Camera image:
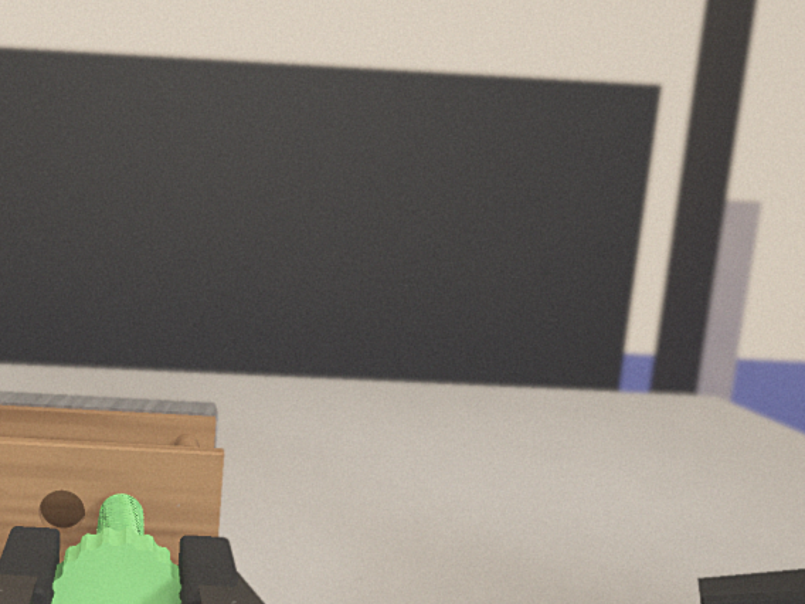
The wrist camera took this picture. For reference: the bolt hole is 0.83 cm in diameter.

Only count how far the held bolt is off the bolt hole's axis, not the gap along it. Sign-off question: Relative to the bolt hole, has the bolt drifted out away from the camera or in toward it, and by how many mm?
In toward the camera, 2.0 mm
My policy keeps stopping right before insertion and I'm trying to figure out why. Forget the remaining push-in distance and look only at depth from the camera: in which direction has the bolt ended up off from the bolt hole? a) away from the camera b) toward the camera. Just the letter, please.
b
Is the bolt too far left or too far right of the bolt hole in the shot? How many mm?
Right, 10.5 mm
